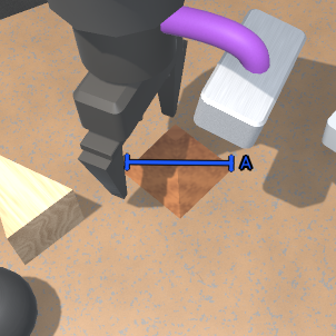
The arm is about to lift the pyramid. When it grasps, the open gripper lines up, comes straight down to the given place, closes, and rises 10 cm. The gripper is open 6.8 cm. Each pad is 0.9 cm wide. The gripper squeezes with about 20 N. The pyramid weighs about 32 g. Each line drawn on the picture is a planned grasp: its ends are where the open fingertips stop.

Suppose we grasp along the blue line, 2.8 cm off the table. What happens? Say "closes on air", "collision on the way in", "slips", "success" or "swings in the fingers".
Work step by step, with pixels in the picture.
Open fingertips: (127, 162) and (231, 163)
Way in: clear.
The fingers overlap it by 1.5 cm from their tips.
They meet a corner or a slope.
That's too steep for friction to hold.
Answer: slips
